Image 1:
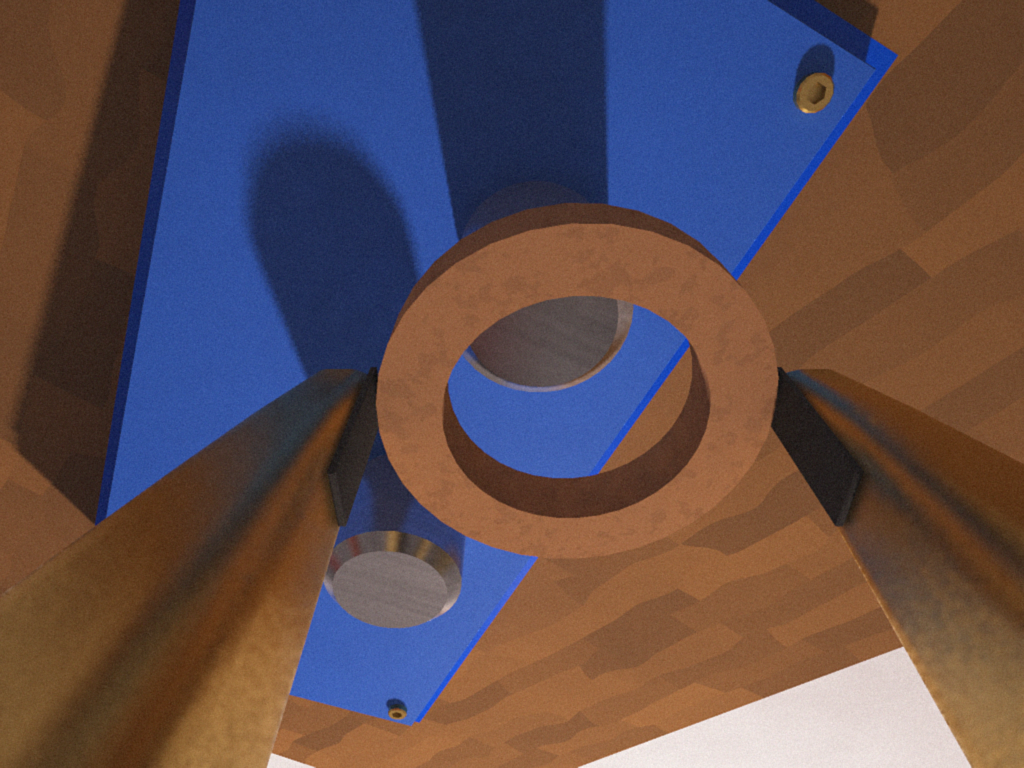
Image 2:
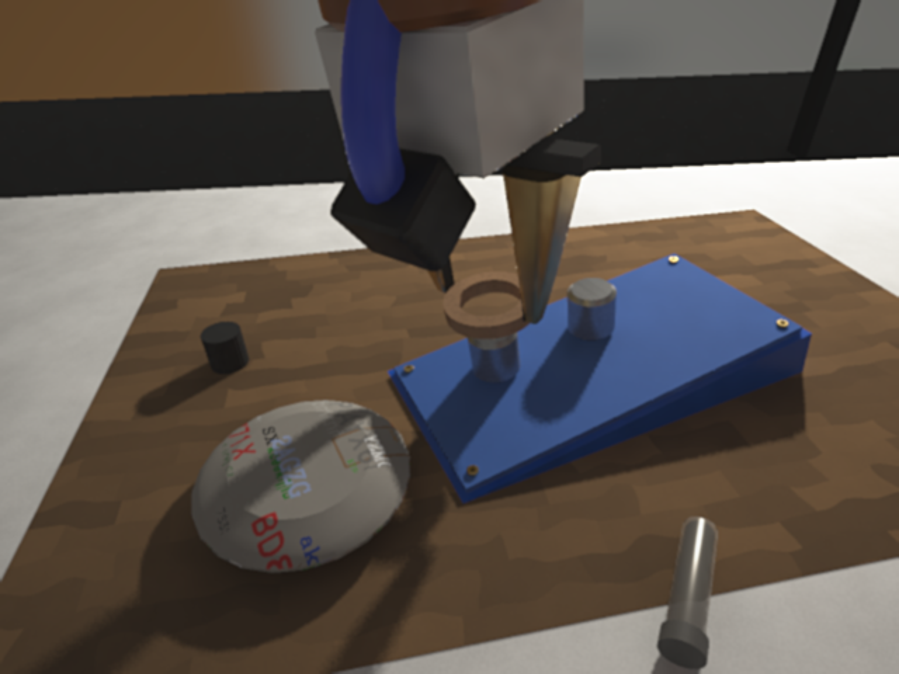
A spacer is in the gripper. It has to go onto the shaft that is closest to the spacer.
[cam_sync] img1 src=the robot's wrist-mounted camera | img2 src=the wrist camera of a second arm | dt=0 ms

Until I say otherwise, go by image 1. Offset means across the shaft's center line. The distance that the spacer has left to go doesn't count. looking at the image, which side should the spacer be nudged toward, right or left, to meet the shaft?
left

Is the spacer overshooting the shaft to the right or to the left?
right

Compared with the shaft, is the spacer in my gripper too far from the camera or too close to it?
It's too far from the camera.
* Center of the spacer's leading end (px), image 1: [569, 384]
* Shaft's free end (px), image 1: [541, 321]
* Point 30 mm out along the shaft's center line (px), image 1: [559, 510]
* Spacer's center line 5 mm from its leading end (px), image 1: [573, 410]
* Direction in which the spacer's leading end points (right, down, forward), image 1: [-0.01, -0.52, 0.85]
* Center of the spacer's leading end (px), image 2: [491, 310]
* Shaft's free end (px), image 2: [491, 329]
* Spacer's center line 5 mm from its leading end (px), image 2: [490, 300]
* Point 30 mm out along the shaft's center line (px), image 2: [483, 268]
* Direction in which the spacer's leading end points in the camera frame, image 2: [0.15, 0.77, 0.62]
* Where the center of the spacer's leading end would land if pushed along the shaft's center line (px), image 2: [492, 321]
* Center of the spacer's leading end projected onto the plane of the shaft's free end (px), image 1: [565, 358]
